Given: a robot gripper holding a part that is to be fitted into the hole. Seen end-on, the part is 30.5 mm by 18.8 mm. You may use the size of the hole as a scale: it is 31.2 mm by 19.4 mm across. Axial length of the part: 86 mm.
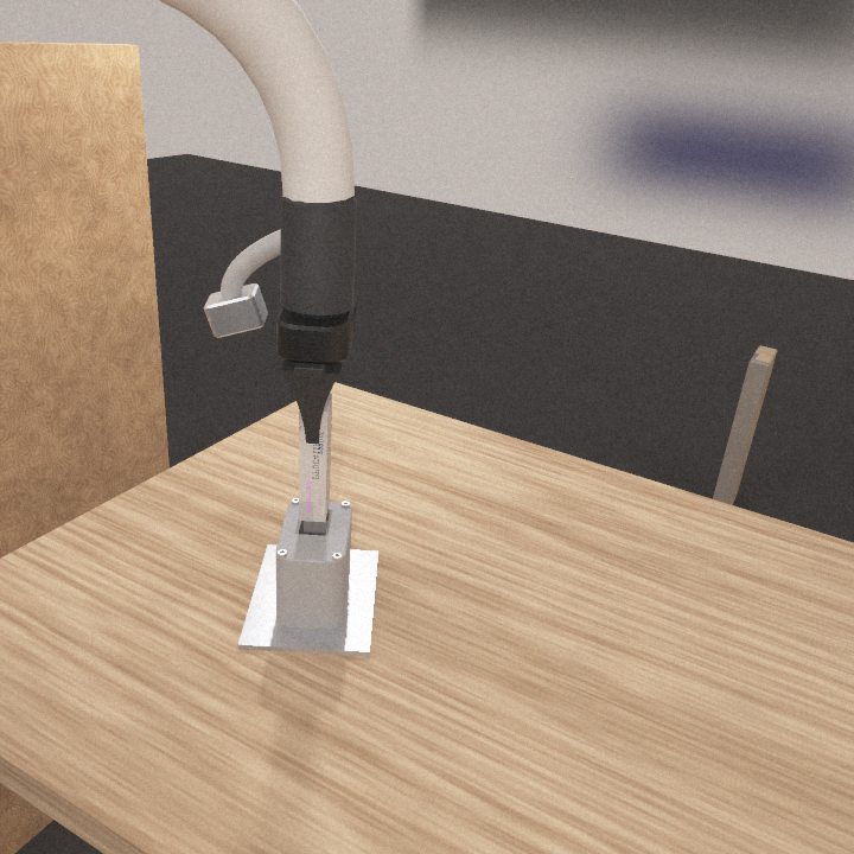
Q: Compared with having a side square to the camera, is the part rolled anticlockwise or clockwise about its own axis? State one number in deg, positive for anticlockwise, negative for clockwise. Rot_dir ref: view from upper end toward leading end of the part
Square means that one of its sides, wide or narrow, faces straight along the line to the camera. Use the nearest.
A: -6

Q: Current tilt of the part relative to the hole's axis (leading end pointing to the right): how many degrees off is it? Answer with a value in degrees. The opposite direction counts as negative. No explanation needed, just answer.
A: 0

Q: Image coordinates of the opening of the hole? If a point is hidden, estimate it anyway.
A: (314, 521)

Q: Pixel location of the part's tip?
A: (314, 510)

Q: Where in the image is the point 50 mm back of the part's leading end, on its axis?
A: (315, 448)

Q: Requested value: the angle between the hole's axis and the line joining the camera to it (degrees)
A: 57 degrees

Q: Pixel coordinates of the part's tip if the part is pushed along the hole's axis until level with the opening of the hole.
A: (314, 521)
